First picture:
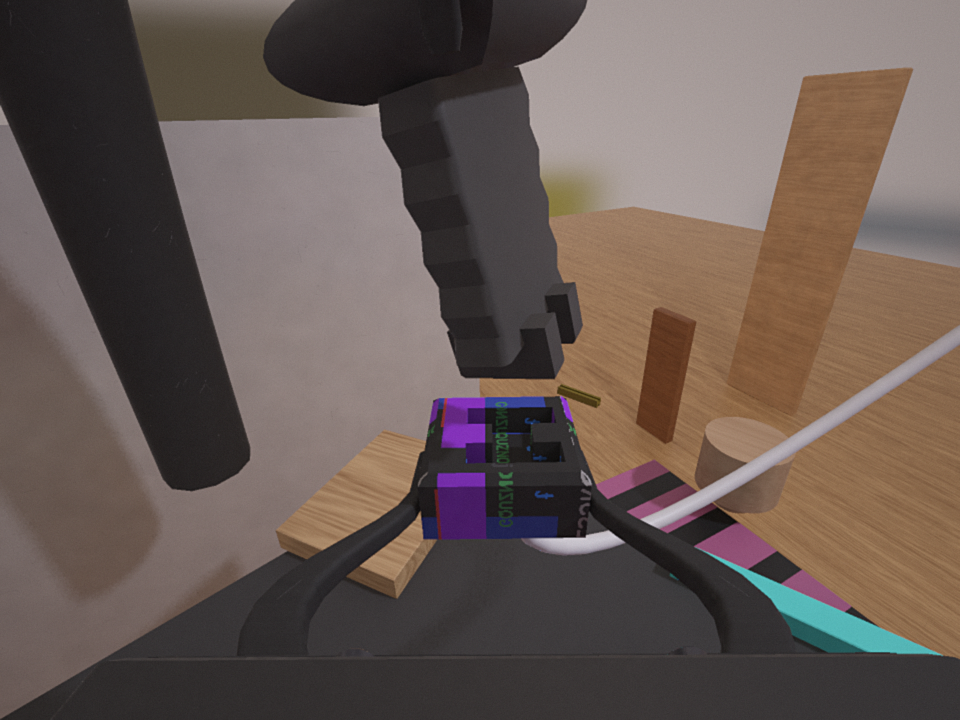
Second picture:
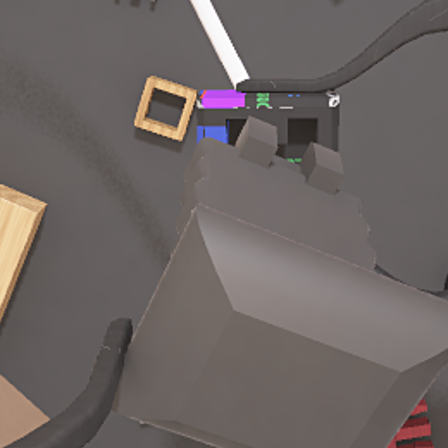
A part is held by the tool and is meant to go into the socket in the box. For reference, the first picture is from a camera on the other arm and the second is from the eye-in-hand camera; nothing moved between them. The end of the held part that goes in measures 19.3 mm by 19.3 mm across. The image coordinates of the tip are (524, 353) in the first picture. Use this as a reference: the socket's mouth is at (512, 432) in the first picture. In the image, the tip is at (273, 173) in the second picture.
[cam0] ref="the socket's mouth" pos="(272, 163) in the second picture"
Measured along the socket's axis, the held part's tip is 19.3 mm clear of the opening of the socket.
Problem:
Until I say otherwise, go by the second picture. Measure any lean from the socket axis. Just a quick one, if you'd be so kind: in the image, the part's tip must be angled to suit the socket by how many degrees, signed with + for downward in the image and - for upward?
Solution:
+14°
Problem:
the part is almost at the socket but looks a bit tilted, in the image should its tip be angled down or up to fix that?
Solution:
its tip should be angled down.
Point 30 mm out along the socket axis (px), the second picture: (273, 198)
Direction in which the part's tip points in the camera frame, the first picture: [0.26, 0.86, 0.45]
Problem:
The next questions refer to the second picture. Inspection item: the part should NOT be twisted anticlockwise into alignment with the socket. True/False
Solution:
False
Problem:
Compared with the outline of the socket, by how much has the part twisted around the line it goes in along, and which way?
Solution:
Clockwise, 25°.
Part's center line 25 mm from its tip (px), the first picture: (494, 231)
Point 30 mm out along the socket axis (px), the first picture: (513, 303)
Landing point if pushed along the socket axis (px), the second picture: (272, 153)
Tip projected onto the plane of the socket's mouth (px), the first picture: (522, 432)
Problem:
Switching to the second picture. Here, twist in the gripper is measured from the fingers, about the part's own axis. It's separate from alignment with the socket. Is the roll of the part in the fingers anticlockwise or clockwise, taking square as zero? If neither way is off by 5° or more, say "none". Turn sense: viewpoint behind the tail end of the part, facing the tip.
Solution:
Clockwise
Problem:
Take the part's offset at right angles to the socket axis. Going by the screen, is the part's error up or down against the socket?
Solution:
The error is up on the screen.
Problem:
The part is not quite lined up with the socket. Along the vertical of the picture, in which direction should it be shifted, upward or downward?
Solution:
Downward
